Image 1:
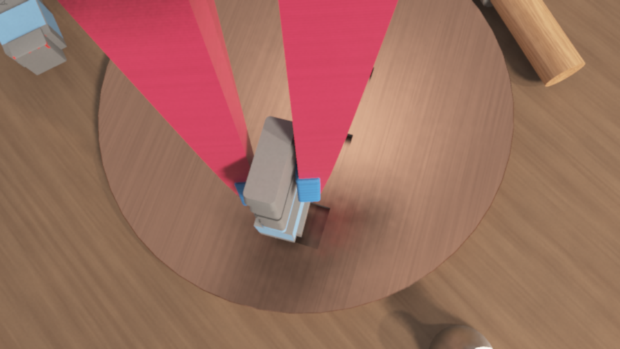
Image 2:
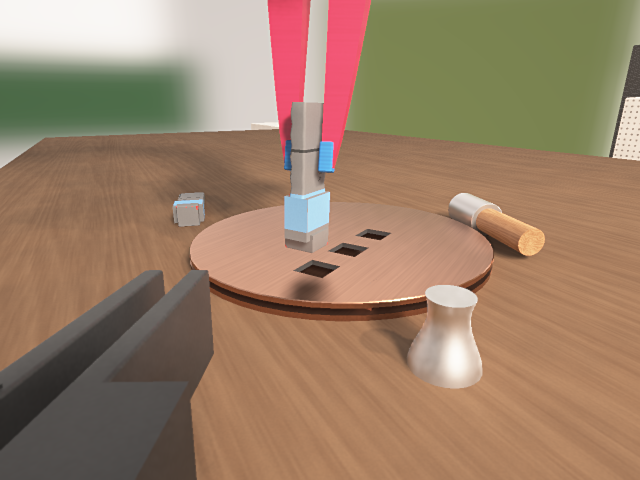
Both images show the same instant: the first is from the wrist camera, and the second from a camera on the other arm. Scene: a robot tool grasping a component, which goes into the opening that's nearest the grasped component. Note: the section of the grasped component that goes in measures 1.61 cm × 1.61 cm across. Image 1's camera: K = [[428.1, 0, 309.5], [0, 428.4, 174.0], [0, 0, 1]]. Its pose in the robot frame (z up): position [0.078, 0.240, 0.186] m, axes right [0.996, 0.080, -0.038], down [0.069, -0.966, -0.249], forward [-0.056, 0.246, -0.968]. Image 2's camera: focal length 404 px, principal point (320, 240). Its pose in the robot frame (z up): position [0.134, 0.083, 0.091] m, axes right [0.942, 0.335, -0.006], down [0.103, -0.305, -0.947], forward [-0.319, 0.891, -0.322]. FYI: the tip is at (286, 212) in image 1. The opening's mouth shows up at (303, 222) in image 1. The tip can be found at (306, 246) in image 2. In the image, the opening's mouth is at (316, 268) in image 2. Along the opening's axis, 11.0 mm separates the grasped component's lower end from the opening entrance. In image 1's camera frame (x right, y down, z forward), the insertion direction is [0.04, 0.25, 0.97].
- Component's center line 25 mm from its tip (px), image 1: (282, 199)
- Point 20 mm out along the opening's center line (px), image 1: (300, 214)
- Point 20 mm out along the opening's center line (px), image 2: (316, 231)
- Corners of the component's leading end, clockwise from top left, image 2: (286, 247), (302, 239), (326, 244), (312, 253)
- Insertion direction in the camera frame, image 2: [0.01, 0.95, 0.32]
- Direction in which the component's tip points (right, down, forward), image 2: [-0.03, 0.95, 0.32]
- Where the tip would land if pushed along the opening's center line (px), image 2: (307, 265)
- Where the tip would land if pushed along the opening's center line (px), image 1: (289, 216)
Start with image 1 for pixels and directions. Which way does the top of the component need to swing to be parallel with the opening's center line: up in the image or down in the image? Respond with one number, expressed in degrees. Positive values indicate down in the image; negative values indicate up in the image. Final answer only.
+1
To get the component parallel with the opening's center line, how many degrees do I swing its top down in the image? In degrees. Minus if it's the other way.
+1
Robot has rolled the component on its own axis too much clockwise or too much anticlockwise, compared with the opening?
anticlockwise
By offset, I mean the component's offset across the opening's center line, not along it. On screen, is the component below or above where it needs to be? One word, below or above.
above
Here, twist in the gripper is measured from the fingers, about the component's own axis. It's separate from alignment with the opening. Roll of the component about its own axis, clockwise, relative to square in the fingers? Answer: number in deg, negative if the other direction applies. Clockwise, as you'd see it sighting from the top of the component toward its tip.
+18
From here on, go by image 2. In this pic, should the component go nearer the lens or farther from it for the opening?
Nearer
